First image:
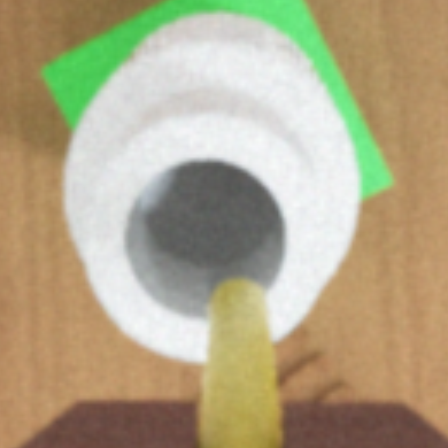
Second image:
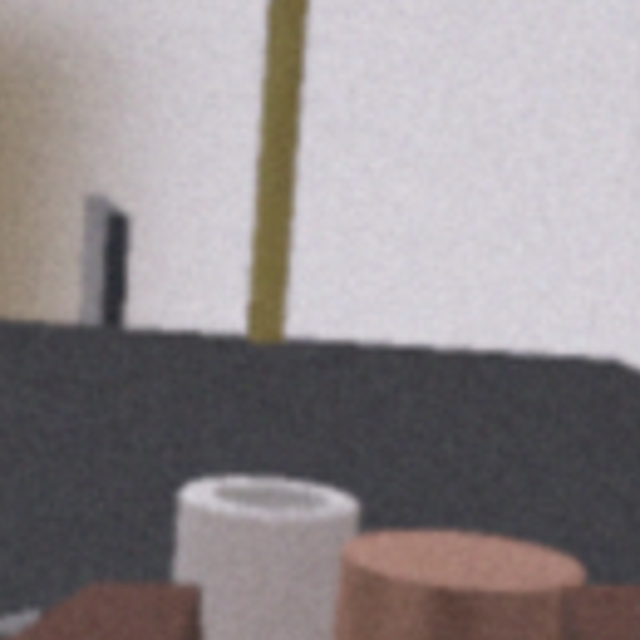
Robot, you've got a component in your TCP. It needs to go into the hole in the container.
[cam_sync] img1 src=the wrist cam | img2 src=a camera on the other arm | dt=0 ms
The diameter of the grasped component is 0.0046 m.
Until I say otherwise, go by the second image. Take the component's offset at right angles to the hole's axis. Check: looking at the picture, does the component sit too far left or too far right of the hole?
Too far left
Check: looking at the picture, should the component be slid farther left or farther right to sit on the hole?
Farther right
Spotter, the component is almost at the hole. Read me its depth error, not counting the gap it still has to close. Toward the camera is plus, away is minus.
-3 mm
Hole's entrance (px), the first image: (206, 240)
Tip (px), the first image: (239, 309)
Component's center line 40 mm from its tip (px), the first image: (240, 427)
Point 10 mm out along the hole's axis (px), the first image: (204, 258)
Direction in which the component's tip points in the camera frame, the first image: [-0.01, -0.27, 0.96]
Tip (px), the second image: (265, 340)
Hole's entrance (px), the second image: (269, 496)
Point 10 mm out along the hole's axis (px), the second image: (276, 410)
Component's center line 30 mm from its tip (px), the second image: (284, 65)
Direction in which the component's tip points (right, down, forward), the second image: [-0.09, 0.95, 0.29]
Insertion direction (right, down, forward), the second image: [-0.09, 0.95, 0.29]
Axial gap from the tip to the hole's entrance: 17 mm
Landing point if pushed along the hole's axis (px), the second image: (254, 489)
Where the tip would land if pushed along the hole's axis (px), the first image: (239, 273)
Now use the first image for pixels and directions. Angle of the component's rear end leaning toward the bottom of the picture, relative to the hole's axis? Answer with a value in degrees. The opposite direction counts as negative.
0
